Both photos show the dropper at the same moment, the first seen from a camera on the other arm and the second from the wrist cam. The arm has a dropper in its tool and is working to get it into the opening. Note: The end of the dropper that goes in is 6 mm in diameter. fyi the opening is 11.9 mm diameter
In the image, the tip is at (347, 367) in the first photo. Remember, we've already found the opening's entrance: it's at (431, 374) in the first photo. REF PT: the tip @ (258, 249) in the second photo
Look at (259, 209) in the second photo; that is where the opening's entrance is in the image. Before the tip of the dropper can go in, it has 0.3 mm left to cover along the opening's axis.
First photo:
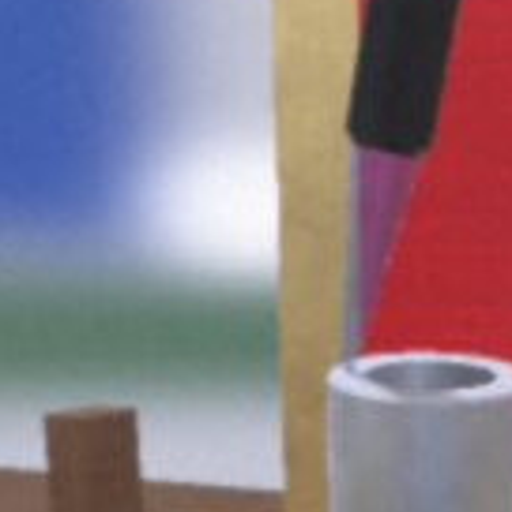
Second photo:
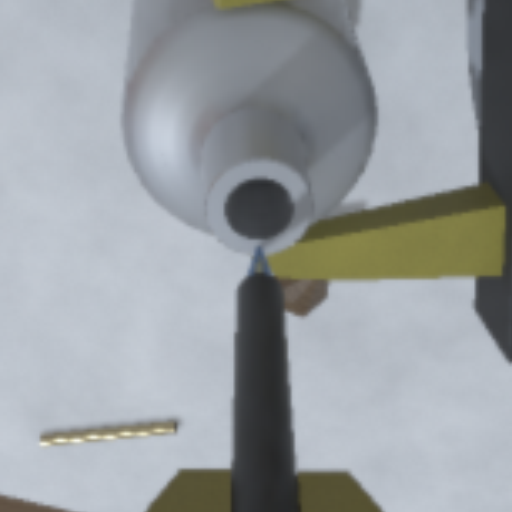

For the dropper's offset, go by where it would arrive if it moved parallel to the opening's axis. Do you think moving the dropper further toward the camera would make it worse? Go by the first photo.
No

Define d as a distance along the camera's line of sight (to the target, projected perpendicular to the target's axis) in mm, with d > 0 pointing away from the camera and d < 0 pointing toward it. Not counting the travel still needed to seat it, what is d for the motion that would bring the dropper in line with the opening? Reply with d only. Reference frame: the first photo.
-1.1

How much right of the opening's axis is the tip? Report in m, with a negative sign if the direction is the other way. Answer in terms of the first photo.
-0.0076

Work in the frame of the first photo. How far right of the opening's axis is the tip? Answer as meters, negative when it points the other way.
-0.0076
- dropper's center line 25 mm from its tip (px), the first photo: (400, 70)
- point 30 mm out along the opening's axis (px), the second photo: (270, 310)
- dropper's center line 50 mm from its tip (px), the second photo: (262, 387)
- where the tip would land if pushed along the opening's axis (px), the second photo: (258, 248)
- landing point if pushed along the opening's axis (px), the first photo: (347, 370)
